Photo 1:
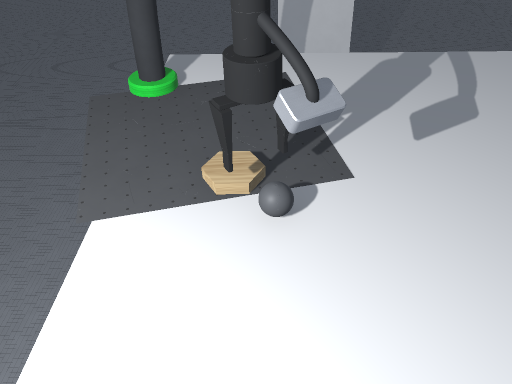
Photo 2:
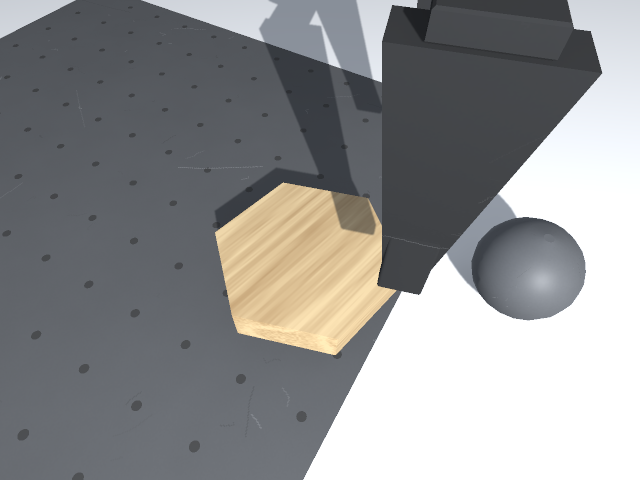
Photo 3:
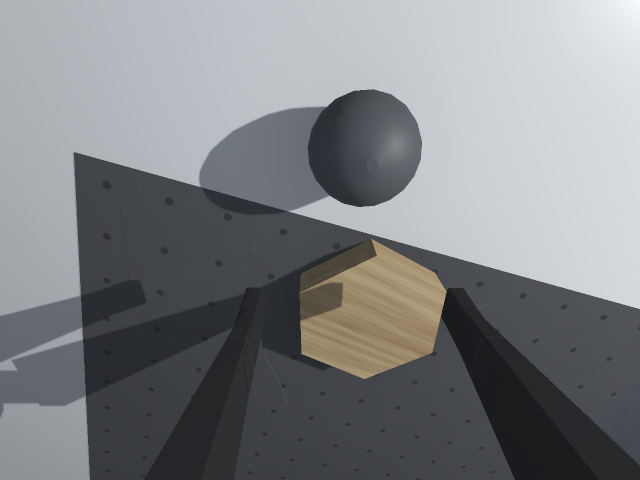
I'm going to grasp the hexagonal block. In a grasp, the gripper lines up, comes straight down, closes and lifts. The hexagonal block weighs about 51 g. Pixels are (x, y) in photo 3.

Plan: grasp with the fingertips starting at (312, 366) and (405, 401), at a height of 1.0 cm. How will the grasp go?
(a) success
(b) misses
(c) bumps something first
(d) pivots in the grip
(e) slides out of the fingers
b
